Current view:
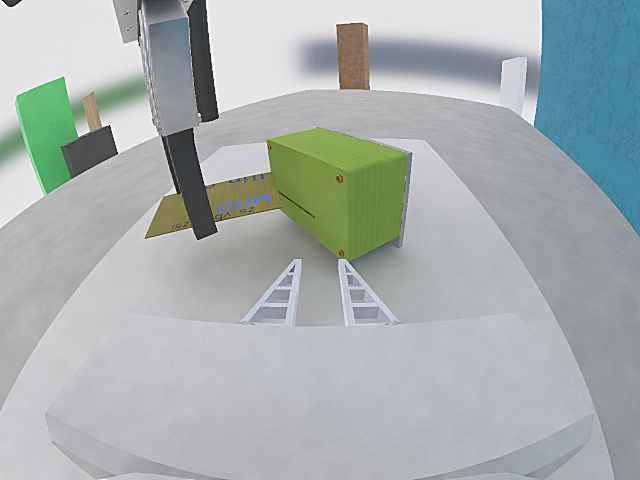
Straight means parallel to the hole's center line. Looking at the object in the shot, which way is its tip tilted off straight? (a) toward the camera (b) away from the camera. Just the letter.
a
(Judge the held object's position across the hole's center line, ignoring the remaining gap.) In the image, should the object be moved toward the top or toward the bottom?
Bottom
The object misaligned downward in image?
No
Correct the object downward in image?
Yes
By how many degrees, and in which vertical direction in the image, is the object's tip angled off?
8° down
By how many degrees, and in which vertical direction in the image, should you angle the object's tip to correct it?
8° up
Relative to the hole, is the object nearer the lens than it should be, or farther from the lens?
Nearer
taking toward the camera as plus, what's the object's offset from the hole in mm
+9.8 mm
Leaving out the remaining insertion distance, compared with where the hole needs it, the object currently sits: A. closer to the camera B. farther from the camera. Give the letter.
A
